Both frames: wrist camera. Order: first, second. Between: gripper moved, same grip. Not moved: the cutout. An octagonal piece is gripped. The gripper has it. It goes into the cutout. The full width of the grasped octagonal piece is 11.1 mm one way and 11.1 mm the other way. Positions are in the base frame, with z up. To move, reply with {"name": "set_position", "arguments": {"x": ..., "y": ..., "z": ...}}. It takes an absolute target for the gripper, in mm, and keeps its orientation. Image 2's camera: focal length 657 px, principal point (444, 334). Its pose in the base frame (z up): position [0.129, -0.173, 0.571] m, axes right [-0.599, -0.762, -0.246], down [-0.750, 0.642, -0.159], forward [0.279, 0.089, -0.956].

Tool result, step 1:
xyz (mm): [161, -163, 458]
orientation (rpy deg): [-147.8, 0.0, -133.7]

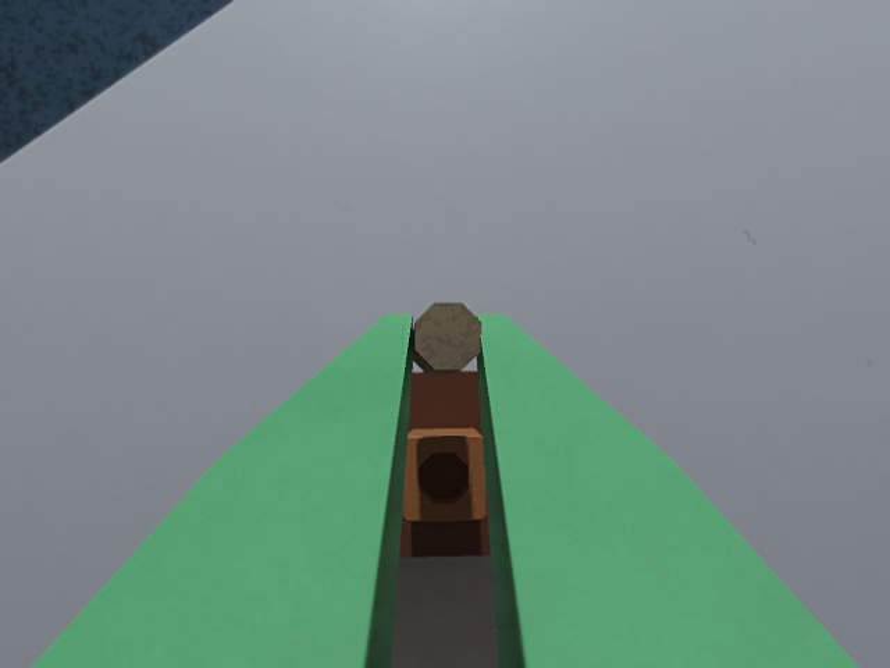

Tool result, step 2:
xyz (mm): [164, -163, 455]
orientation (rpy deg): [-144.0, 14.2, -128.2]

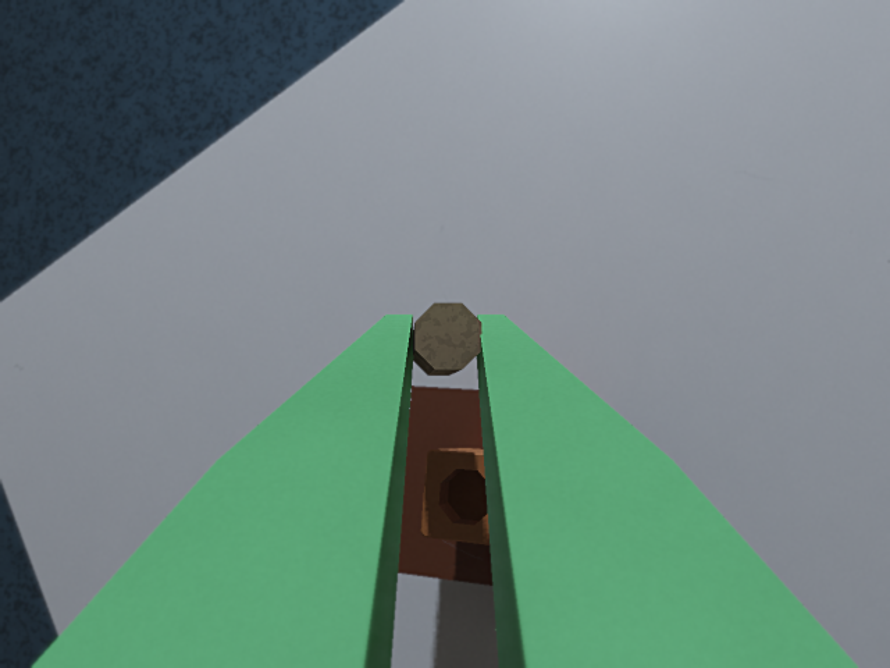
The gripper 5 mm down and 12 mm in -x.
{"name": "set_position", "arguments": {"x": 152, "y": -163, "z": 450}}
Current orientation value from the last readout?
[-144.0, 14.2, -128.2]
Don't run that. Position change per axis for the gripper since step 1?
[3, 0, -3]
